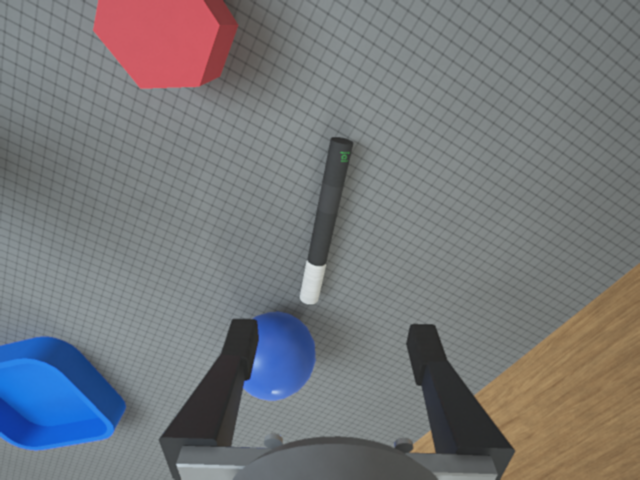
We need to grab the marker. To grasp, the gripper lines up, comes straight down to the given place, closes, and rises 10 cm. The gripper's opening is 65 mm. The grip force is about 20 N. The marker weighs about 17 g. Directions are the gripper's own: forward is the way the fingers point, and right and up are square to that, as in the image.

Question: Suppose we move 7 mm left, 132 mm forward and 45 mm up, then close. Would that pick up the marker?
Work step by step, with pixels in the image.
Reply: Open fingertips: (276, 141) and (370, 143)
Their height above the table: 6 mm
Way in: clear.
The fingers overlap it by 10 mm from their tips.
Width at the pads: 15 mm
Once gripped, the pads press on it head-on.
Weight: about 17 g
Center of mass: (323, 229), 68 mm horizontally from the middle of where it's gripped
The pads can hold that.
Answer: Yes.

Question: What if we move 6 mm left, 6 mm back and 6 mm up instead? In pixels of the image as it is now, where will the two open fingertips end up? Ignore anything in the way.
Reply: (239, 329) and (396, 334)

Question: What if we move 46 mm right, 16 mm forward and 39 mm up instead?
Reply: (368, 238) and (524, 242)

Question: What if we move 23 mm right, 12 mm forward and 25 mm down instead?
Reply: (311, 351) and (441, 355)

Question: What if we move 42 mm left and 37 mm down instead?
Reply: (177, 382) and (310, 386)
